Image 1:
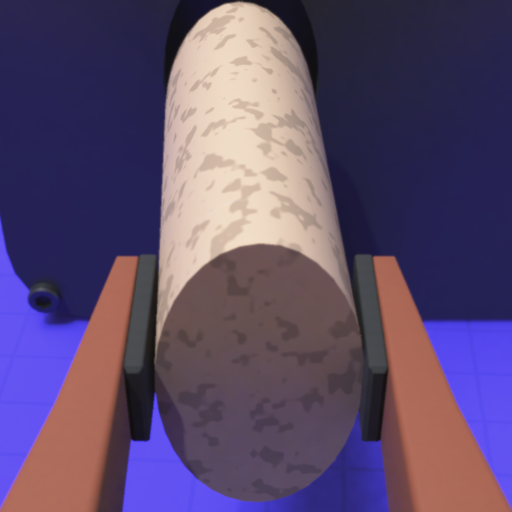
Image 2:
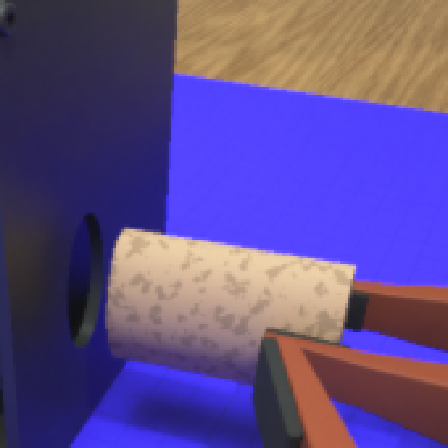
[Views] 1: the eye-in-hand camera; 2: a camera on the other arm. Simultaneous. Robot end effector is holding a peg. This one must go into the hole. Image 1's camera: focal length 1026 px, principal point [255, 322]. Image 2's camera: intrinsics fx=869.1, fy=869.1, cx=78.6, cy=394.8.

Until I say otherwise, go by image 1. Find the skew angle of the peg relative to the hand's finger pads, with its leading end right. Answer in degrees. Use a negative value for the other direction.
-3
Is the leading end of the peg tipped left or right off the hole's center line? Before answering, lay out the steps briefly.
Leading end at [240, 123]
50 mm back along its center line: [256, 345]
If it were straight, that would be at [235, 346]
The difference has a component of 21.4 px right
At about 9.02 px/mm, that's 21.4 / 9.02 = 2.4 mm
Its rear end leans asin(2.4 / 50) = 3° that way, so its leading end points left
Final answer: Left
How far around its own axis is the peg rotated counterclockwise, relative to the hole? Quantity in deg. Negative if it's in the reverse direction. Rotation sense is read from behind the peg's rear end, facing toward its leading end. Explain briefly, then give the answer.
Across its leading end, its midline runs from [166, 125] to [313, 121]
Matched to the hole, that would run from [166, 125] to [313, 121]
So it's rolled about 0°
Final answer: 0
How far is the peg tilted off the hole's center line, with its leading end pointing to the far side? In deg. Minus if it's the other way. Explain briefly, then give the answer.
If it were straight, the peg would be seen about 29° from end-on
It's seen about 29° from end-on
Its rear end leans 29 - 29 = 0°
Final answer: 0
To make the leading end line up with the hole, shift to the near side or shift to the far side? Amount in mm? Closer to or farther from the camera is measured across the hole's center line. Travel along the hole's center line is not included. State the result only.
Near side, 1.3 mm
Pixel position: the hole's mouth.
[241, 83]
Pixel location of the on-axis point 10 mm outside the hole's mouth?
[240, 114]
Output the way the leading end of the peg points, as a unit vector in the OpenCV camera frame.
[-0.05, -0.64, 0.77]
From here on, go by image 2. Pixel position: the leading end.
[121, 295]
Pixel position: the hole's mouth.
[85, 283]
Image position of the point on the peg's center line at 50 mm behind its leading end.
[313, 331]
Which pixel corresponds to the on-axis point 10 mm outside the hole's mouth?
[120, 290]
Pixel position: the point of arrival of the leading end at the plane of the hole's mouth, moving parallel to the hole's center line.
[85, 287]
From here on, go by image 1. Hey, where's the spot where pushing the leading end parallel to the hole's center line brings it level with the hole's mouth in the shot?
[241, 91]
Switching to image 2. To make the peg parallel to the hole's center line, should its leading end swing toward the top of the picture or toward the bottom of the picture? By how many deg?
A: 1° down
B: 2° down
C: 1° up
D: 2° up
D
